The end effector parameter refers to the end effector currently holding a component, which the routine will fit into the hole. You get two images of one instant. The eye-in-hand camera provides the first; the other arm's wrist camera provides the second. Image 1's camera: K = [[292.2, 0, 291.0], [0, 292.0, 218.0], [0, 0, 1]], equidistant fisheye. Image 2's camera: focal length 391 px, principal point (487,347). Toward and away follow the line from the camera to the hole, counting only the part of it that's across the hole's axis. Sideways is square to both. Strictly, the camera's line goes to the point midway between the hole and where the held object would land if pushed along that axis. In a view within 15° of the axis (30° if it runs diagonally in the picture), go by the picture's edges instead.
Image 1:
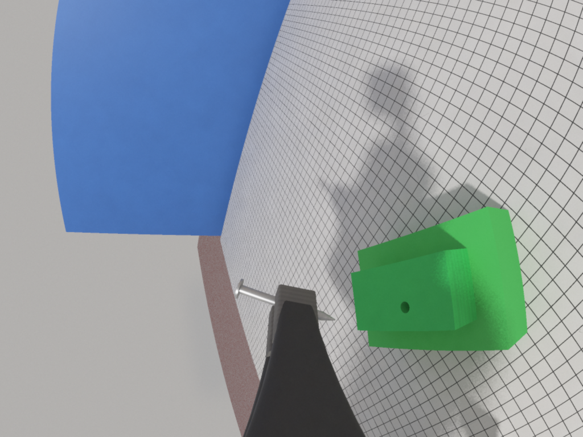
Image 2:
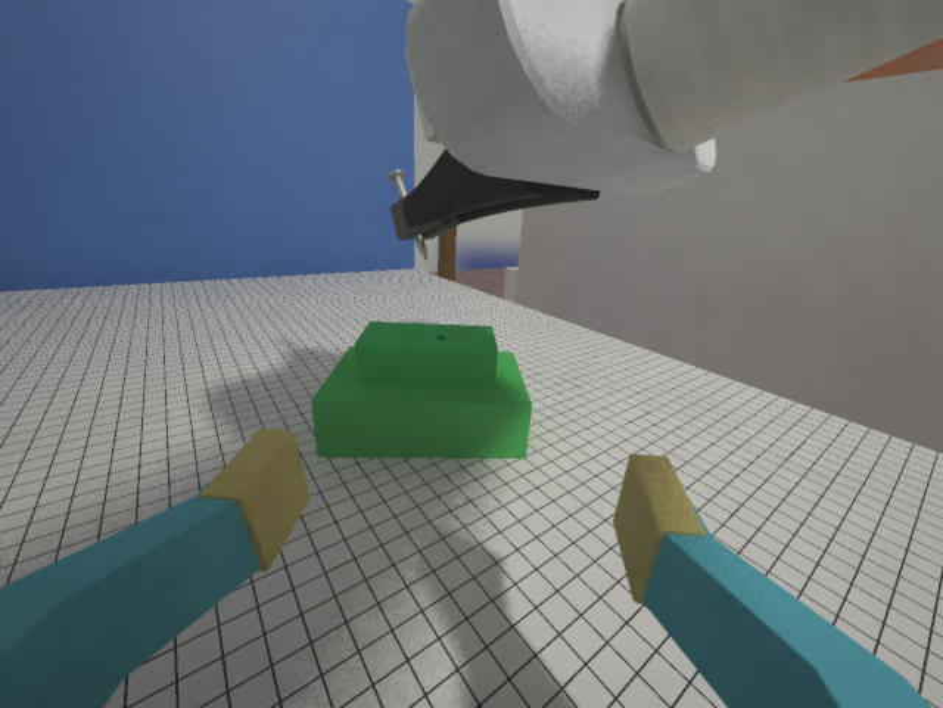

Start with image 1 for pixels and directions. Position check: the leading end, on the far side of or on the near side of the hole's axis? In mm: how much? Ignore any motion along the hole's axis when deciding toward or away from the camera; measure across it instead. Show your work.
Image 1: leading end at (335,319), hole at (404,307)
Image 2: leading end at (427,261), hole at (440,337)
Let g be the gap along the axis, d the offset away from image 1's camera, and s the offset downward in image 1
s ≈ -1.5 mm
In image 1 it looks 32.6 mm out along the axis: 0.67 g + 0.74 d + 0.01 s = 32.6
In image 2 it looks 38.5 mm out along the axis: 0.94 g - 0.03 d - 0.33 s = 38.5
Solving: g = 40.7 mm, d = 7.3 mm
Answer: 7.3 mm to the far side

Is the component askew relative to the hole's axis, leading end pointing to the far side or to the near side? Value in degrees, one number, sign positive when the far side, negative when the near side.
-21

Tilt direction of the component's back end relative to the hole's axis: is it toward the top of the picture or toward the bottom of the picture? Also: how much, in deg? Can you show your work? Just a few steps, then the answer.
Leading end at (335,319)
30 mm back along its center line: (273,300)
If it were straight, that would be at (276,329)
The difference has a component of 30.3 px toward the top of the picture
At about 2.25 px/mm, that's 30.3 / 2.25 = 13.5 mm
Its back end leans asin(13.5 / 30) = 27° that way, so its leading end points toward the bottom of the picture
Answer: 27 degrees up
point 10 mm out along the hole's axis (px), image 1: (392,310)
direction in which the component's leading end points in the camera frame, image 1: [0.95, 0.31, -0.04]
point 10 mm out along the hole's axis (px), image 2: (441,320)
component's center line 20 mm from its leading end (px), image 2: (413,224)
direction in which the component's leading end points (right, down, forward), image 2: [0.34, 0.94, -0.05]
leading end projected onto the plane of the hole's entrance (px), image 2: (426,336)
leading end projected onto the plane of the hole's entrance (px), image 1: (394,307)

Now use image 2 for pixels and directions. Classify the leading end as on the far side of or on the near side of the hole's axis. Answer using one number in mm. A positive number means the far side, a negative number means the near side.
1.0

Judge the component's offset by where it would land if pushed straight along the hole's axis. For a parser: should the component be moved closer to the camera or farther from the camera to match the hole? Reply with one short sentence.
It should be moved closer to the camera.

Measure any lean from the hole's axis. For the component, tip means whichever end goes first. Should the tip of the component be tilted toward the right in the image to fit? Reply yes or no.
no

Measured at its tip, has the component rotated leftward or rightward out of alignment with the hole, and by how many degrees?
Rightward, 20°

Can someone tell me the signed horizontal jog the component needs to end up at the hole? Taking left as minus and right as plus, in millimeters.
+7.6 mm
